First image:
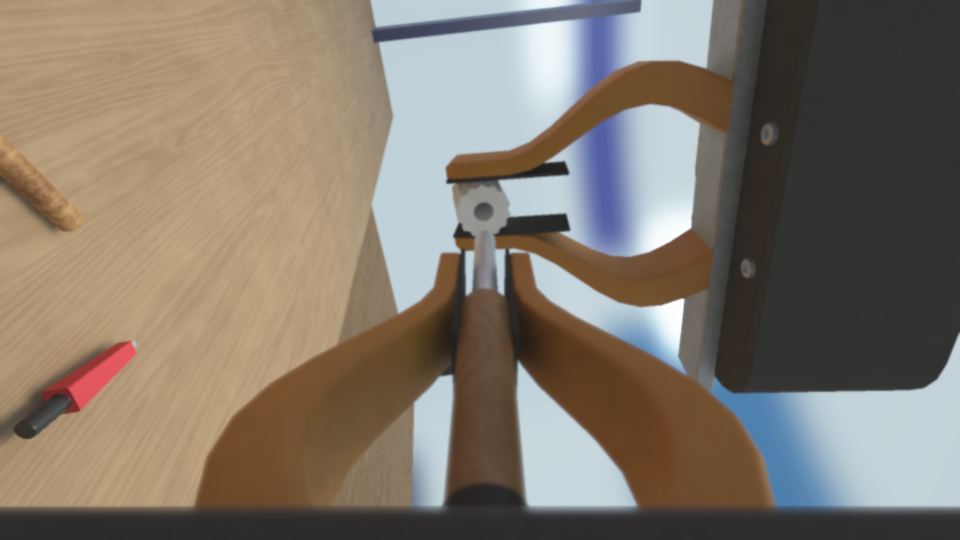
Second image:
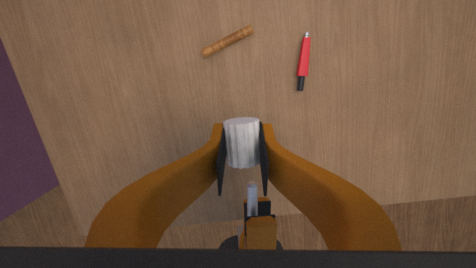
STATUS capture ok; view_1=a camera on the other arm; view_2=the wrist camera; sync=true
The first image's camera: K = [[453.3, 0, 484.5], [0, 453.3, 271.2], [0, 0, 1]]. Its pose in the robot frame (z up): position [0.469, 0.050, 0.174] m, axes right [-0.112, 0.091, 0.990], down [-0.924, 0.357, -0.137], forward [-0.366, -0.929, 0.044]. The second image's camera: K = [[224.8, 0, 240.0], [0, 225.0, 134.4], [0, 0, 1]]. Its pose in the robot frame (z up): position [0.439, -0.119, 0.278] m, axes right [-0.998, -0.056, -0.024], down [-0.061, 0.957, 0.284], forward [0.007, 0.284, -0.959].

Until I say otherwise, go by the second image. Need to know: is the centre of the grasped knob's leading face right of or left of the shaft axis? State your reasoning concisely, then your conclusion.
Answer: Leading end at (244, 161), shaft at (252, 182)
Gap along the axis ≈ 11.5 mm
Pushed straight on, it lands at (244, 182)
Its miss has a component of 7.4 px left
Scale that way ≈ 2.08 px/mm
Offset = 7.4 / 2.08 = 3.6 mm
=> left

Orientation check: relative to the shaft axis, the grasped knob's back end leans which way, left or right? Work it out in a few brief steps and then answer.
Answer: Leading end at (244, 161)
10 mm back along its center line: (242, 140)
If it were straight, that would be at (243, 141)
The difference has a component of 1.1 px left
At about 2.23 px/mm, that's 1.1 / 2.23 = 0.5 mm
Its back end leans asin(0.5 / 10) = 3° that way, so its leading end points right
=> left

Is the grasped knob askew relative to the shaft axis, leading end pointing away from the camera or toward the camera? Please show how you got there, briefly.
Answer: Leading end at (244, 161)
10 mm back along its center line: (242, 140)
If it were straight, that would be at (243, 141)
The difference has a component of 1.1 px away from the camera
At about 0.91 px/mm, that's 1.1 / 0.91 = 1.2 mm
Its back end leans asin(1.2 / 10) = 7° that way, so its leading end points toward the camera
=> toward
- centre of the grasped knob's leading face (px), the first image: (483, 211)
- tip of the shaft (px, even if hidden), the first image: (485, 238)
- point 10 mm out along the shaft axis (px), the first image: (485, 225)
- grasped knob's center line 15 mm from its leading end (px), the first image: (477, 194)
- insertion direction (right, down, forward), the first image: [0.00, 0.45, -0.90]
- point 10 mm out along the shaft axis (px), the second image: (251, 164)
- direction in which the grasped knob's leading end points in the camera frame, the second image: [0.08, 0.96, 0.26]
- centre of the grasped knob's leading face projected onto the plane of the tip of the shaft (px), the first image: (483, 226)

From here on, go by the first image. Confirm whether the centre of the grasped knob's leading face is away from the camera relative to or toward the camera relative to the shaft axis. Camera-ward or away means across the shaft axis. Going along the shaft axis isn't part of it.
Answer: toward

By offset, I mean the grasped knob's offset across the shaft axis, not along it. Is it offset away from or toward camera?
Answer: Toward
